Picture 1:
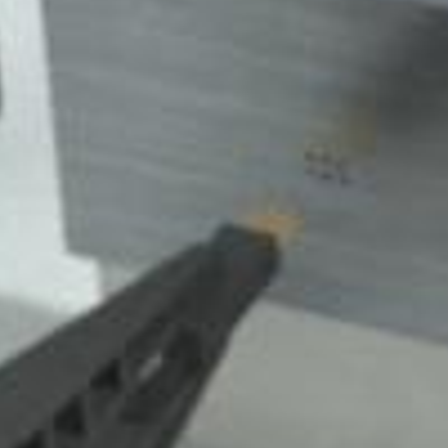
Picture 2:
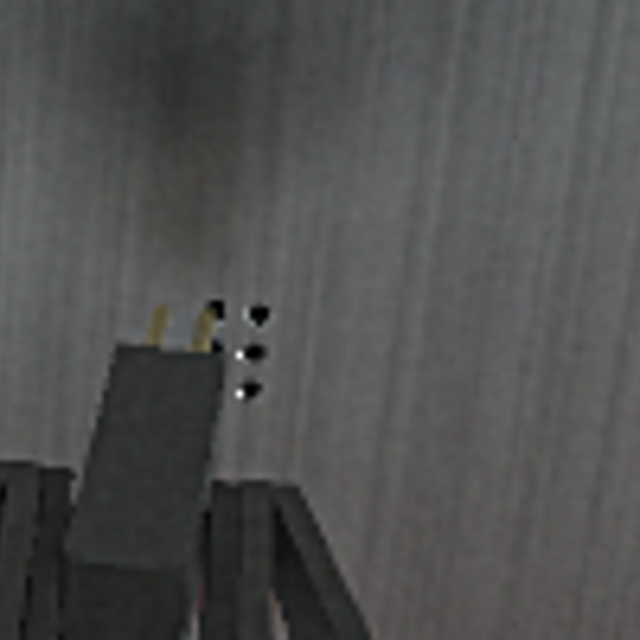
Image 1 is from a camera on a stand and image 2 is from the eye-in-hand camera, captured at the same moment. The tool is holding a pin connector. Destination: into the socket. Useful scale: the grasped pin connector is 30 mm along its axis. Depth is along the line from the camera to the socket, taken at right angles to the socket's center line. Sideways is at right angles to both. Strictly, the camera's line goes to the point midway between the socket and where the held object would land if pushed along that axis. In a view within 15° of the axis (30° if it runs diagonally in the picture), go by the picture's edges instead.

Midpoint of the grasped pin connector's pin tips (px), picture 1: (278, 212)
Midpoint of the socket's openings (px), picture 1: (326, 169)
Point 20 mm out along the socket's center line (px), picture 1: (259, 246)
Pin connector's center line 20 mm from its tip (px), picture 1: (210, 299)
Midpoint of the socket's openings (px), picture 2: (233, 353)
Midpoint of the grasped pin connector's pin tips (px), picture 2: (180, 354)
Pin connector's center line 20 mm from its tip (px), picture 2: (142, 532)
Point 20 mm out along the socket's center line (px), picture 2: (227, 524)
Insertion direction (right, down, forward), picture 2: [-0.03, -0.49, 0.87]
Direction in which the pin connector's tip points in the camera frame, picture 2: [0.04, -0.48, 0.87]
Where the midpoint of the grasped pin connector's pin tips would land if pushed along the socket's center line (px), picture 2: (184, 291)
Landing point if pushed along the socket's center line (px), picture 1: (304, 183)
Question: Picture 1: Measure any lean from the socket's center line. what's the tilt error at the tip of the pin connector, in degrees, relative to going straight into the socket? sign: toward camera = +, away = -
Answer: +3°
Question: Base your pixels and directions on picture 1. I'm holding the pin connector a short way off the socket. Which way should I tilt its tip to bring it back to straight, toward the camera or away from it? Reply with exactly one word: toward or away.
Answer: away
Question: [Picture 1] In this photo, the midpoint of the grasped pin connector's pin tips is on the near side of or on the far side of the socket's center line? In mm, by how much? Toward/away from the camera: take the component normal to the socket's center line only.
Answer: 4.8 mm to the far side
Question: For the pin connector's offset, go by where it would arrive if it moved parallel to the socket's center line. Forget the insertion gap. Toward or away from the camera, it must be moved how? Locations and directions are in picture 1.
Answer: Toward the camera
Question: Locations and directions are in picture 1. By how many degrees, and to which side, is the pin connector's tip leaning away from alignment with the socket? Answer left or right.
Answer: 2 degrees, left
